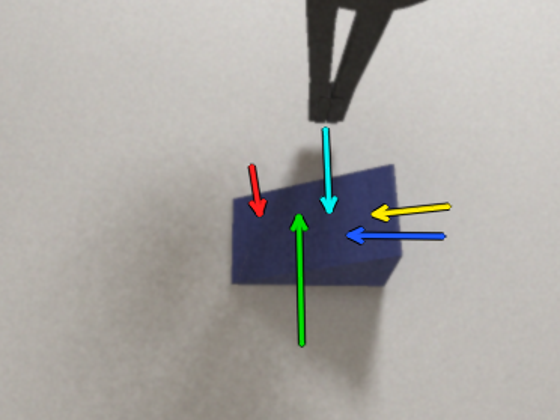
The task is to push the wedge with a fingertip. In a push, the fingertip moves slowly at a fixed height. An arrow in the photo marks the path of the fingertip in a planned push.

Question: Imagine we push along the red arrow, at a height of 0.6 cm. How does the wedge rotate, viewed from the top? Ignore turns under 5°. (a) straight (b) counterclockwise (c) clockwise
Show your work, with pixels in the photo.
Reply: The push goes from (251, 166) to (259, 213).
In the photo, it goes mostly down.
The center of mass is at (331, 231). Projected to the push's height, it's at (329, 238).
The push's line passes left of the center of mass.
Pushing down, left of the center of mass, turns it counterclockwise.
Answer: b
